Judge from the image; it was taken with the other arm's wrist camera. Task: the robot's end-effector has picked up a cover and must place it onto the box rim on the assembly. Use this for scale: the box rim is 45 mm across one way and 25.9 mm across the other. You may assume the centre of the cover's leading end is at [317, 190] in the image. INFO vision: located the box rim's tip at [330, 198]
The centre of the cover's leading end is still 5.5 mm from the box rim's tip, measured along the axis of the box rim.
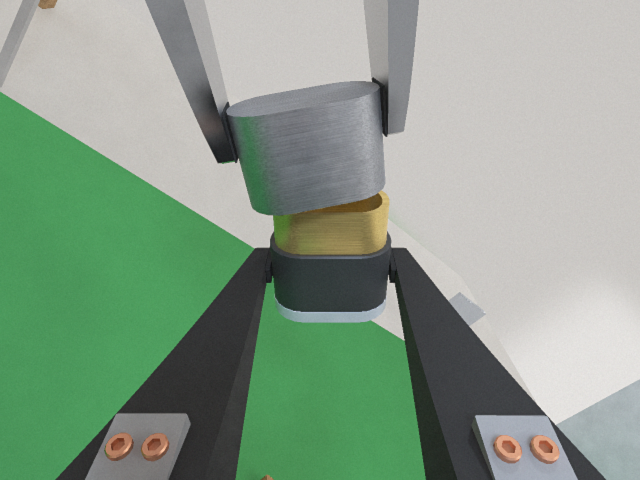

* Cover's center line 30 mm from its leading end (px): [304, 107]
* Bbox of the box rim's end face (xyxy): [271, 185, 389, 214]
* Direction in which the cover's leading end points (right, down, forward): [0.14, 0.84, 0.53]
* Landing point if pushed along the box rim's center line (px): [318, 203]
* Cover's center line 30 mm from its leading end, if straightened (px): [316, 106]
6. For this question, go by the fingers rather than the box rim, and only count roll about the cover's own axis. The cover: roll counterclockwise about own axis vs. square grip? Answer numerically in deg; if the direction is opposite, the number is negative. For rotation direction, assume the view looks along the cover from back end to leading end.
+2
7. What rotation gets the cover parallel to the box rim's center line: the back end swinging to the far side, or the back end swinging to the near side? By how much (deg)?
0 degrees
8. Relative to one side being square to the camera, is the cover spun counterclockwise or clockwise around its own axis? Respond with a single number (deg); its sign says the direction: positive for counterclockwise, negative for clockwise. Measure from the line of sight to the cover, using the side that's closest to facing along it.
+4
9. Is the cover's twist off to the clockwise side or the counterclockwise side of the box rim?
counterclockwise
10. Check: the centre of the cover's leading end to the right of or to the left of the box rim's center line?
Left
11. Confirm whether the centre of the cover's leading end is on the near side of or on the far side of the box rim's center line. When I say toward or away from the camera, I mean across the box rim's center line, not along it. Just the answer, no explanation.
Near side
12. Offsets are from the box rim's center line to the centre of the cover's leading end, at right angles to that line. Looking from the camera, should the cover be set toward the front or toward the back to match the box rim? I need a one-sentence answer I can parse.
It should be set toward the back.
